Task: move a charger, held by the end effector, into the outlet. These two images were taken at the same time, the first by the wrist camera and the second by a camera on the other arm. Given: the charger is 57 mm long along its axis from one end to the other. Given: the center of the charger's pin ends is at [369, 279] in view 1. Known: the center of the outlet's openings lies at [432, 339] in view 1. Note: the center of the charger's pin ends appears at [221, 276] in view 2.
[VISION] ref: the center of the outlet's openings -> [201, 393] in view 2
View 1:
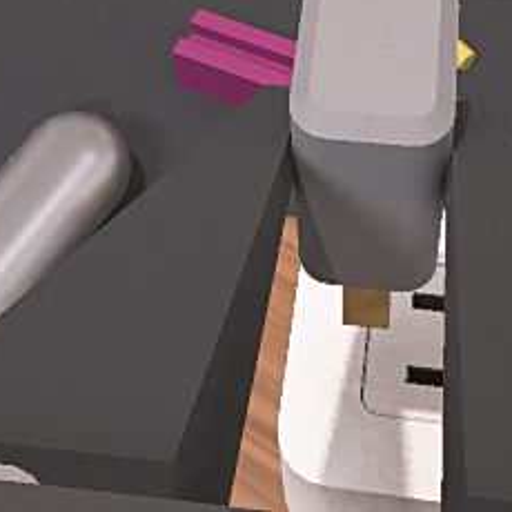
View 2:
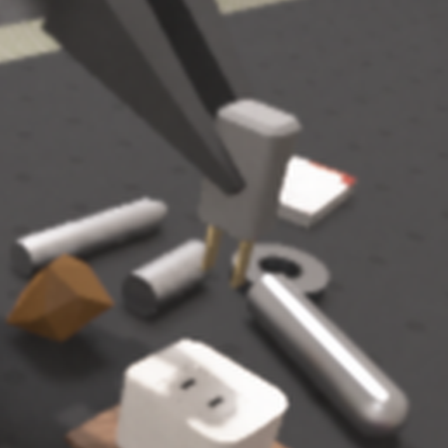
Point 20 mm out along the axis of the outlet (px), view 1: [439, 286]
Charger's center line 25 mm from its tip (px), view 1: [372, 189]
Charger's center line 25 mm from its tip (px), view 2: [238, 209]
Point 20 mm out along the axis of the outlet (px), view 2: [213, 346]
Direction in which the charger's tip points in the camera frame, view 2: [-0.10, 0.79, 0.60]
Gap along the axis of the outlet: 39.1 mm
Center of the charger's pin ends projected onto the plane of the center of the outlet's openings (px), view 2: [199, 370]
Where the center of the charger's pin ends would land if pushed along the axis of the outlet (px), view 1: [366, 386]
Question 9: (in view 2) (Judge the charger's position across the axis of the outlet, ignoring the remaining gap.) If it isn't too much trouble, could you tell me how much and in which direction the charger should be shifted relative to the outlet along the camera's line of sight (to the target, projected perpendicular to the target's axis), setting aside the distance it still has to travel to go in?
13.4 mm toward the camera
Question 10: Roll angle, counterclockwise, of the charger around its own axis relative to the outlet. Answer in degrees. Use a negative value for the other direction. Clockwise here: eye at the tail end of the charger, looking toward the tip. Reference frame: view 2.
1
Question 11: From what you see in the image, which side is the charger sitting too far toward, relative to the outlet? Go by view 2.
The left
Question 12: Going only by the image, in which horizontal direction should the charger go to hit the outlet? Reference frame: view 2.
Rightward
